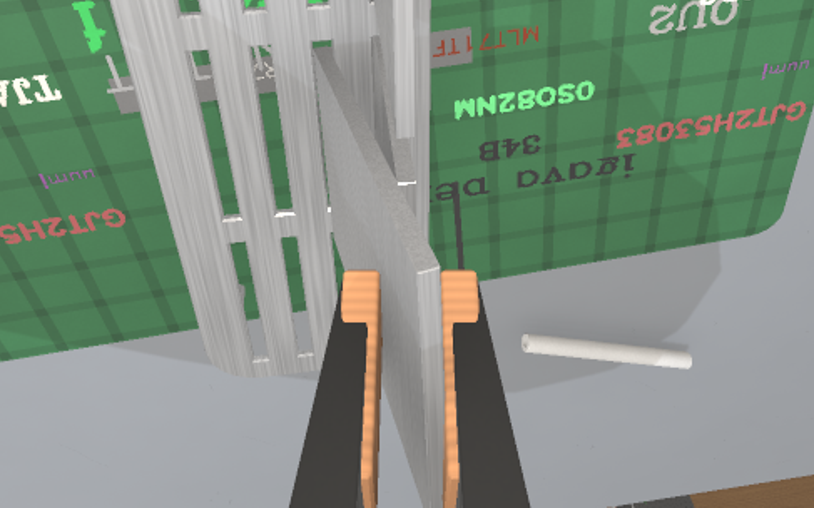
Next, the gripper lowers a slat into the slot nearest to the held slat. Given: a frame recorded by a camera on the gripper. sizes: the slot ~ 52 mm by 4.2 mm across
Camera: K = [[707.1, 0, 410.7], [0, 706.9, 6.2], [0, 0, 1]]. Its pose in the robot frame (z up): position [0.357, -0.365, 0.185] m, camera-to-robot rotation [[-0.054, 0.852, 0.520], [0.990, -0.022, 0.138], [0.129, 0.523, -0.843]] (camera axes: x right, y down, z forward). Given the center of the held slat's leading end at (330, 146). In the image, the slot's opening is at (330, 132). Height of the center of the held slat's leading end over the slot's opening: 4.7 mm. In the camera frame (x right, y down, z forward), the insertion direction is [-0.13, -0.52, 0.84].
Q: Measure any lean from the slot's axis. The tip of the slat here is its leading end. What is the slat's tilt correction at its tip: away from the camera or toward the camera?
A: The tip needs 10° toward the camera.
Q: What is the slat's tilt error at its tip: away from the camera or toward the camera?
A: The tip is off by 10° away from the camera.
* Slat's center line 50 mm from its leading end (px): (391, 300)
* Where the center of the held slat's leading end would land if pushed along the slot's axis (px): (329, 132)
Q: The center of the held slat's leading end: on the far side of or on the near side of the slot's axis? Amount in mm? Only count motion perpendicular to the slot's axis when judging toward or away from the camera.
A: 0.0 mm
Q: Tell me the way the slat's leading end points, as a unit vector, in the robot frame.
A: [0.18, -0.17, -0.97]
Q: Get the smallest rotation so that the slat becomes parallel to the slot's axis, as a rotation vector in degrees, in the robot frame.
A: [10, 11, 0]
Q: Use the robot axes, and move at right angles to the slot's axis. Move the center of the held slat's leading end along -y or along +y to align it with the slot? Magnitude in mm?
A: +y, 0.1 mm
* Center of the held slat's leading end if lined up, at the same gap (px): (330, 146)
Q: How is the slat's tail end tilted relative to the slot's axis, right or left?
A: Right
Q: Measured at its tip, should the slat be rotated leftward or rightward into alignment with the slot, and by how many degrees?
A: Rightward, 10°
